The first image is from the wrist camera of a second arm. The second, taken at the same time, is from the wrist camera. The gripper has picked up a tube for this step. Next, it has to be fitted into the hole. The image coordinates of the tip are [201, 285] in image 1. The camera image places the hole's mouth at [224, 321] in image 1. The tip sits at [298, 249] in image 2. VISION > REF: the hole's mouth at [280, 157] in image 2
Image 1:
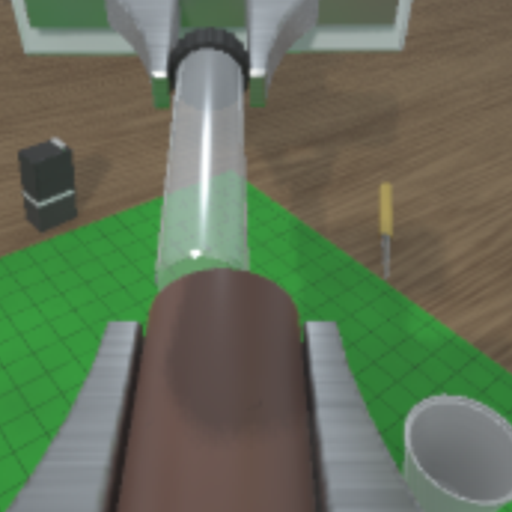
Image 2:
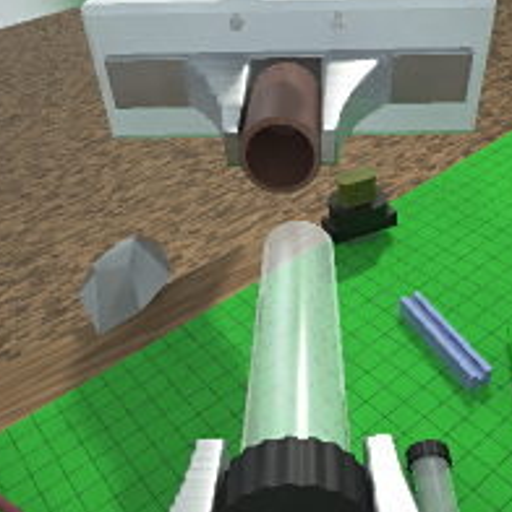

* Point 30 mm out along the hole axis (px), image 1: [228, 201]
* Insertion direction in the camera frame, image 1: [0.00, 0.59, -0.81]
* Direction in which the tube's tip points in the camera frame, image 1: [0.02, 0.65, -0.76]
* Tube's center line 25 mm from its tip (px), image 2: [297, 303]
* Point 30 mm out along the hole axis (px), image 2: [273, 214]
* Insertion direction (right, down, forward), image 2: [0.02, -0.67, 0.74]
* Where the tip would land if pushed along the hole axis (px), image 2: [300, 205]
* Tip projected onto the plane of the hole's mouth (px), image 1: [194, 383]
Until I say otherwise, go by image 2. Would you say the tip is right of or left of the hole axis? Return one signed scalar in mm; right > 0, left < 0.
+6.9
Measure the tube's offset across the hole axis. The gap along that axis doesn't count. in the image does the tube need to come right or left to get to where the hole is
left
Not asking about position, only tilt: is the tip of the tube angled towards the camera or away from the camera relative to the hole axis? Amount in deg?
5° away
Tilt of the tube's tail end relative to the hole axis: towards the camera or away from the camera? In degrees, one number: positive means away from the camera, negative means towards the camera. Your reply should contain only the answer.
-5
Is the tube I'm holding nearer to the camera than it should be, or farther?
It's farther than it should be.
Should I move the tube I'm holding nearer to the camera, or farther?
I should move it nearer.
